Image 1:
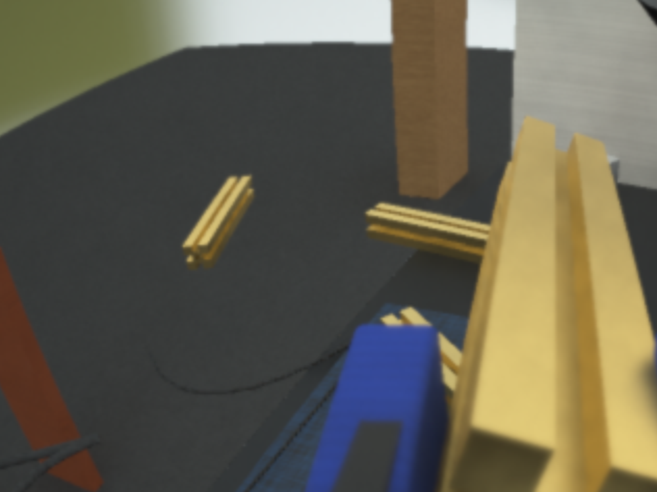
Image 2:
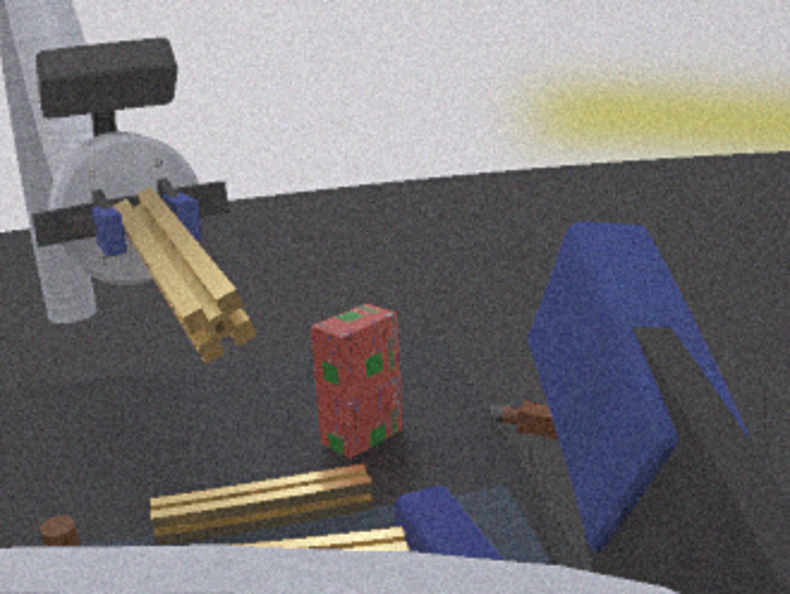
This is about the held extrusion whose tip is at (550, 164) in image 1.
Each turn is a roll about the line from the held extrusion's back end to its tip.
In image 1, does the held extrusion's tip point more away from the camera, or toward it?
away

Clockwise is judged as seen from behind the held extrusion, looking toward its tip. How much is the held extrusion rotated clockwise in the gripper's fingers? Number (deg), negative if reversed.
19
